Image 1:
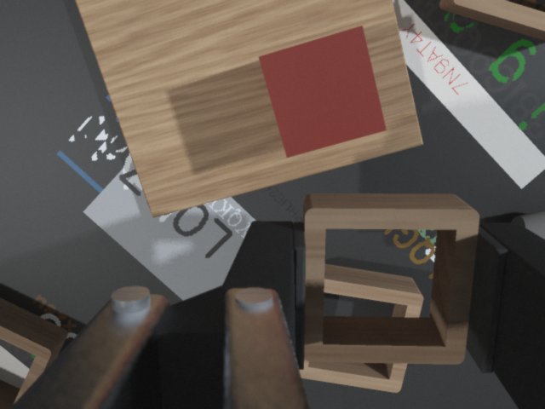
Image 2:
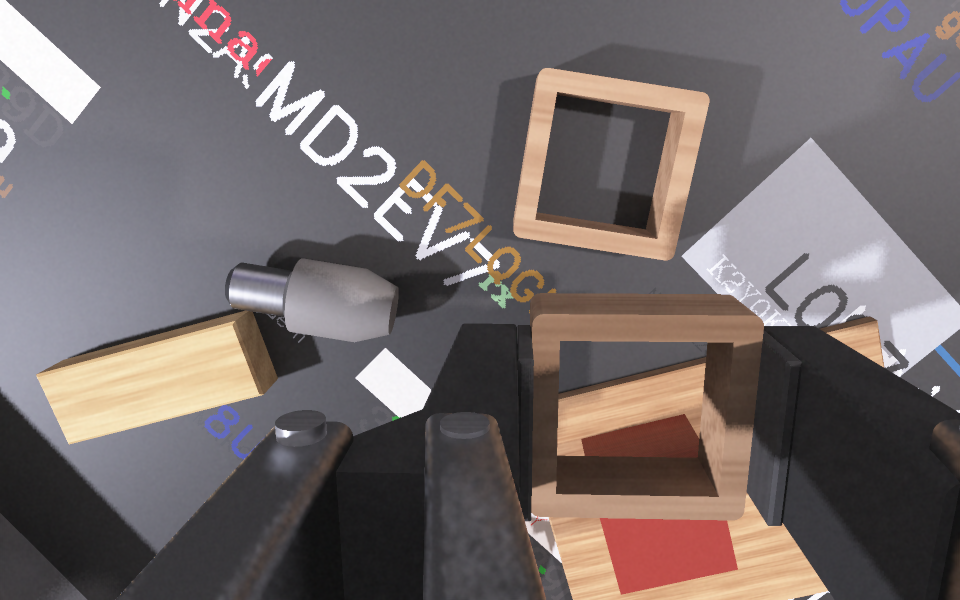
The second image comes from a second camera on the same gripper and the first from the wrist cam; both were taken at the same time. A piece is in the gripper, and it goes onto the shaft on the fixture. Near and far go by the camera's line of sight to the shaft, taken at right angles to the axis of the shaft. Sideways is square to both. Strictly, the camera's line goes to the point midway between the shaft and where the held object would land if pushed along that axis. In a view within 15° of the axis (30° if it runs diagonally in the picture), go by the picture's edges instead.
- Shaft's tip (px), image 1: [323, 94]
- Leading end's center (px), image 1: [376, 265]
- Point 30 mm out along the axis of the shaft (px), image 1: [334, 103]
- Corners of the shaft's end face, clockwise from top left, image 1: [258, 56], [362, 25], [386, 130], [286, 158]
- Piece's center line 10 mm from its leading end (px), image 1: [385, 284]
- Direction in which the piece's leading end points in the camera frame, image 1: [0.04, -0.26, 0.97]
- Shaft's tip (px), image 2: [666, 531]
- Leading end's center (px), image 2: [627, 388]
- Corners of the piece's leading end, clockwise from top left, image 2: [530, 292], [737, 293], [719, 479], [527, 476]
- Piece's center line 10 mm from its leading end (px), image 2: [639, 414]
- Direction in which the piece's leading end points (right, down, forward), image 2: [0.04, -0.26, 0.97]
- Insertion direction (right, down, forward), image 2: [0.04, -0.26, 0.97]
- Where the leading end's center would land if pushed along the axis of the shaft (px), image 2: [615, 359]
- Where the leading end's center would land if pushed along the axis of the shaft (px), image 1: [367, 243]
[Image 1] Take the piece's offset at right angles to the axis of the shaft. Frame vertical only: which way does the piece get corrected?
Toward the top
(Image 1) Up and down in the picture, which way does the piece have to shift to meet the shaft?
Up
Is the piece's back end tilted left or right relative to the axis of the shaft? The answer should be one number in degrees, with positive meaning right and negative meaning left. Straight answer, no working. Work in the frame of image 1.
0
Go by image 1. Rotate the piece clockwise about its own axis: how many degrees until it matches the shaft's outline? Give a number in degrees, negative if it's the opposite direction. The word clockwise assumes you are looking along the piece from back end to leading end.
-16
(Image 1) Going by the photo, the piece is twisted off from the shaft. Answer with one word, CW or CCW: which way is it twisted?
CW
